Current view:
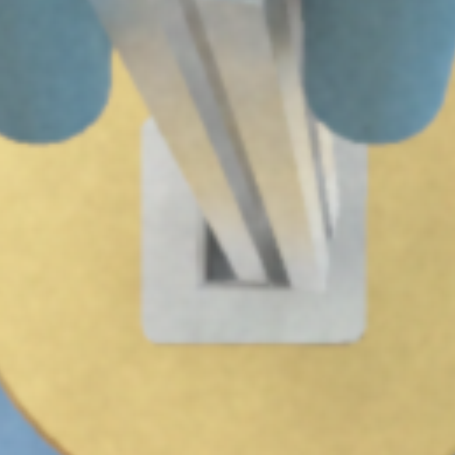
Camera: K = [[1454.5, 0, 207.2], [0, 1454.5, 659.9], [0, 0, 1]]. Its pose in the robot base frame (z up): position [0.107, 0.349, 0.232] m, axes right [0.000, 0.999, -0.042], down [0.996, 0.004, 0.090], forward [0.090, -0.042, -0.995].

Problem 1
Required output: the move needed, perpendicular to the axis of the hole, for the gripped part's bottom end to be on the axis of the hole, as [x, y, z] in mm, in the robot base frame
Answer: [-1.8, -4.1, 0.0]

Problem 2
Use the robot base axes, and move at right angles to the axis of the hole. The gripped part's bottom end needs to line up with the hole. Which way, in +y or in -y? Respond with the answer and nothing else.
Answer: -y

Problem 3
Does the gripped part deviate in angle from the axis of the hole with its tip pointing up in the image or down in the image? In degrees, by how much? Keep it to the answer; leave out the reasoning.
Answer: 0°

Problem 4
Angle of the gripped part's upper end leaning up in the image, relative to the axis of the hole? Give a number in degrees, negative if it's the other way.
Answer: 0

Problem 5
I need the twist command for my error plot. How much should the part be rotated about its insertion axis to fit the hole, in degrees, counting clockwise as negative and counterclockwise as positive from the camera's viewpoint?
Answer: 10°

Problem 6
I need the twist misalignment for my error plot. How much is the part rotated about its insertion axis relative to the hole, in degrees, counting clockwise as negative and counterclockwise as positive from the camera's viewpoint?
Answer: -10°

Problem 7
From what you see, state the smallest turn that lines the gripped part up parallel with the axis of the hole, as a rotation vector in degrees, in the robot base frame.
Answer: [-4, 0, 0]

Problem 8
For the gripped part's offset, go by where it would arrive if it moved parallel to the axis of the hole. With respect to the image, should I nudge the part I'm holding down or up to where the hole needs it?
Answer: up

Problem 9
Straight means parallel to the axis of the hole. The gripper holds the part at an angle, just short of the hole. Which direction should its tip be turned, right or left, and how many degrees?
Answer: Left, 4 degrees

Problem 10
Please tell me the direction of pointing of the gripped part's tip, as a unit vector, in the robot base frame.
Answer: [0.00, 0.07, -1.00]

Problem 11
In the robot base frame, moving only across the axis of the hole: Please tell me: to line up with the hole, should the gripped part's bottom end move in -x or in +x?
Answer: -x

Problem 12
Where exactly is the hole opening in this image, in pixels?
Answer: [253, 228]

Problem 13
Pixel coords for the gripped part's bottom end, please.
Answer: [288, 242]

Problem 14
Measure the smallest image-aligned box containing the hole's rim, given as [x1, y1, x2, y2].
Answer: [204, 177, 303, 279]

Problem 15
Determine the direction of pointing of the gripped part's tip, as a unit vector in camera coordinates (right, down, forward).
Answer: [0.11, -0.09, 0.99]

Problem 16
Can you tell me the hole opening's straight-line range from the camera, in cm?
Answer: 17.7 cm

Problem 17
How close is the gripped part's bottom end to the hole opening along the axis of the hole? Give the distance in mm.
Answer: Unclear when looking along the axis: about 0 to 14 mm. A look from the side would settle it.

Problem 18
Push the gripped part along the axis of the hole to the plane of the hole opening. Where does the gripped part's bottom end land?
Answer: [288, 243]

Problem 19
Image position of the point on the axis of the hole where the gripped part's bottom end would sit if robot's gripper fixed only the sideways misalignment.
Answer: [253, 227]

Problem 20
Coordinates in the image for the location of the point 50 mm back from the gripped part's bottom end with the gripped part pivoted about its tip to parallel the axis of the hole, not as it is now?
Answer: [296, 124]
